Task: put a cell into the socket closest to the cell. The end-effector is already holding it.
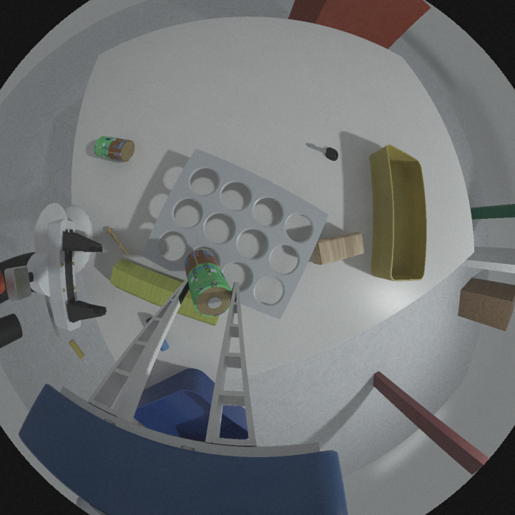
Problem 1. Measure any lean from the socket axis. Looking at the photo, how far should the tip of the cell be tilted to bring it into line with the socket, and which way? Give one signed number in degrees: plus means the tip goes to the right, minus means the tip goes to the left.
18°

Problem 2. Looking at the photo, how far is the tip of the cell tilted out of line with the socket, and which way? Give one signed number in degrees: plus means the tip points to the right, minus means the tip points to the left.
-18°

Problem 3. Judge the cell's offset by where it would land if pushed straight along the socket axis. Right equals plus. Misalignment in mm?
-1.7 mm

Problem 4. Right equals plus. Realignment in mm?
1.7 mm

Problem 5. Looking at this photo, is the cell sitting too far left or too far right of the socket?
It's sitting too far left.

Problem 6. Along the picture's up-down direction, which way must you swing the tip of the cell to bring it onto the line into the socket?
Downward
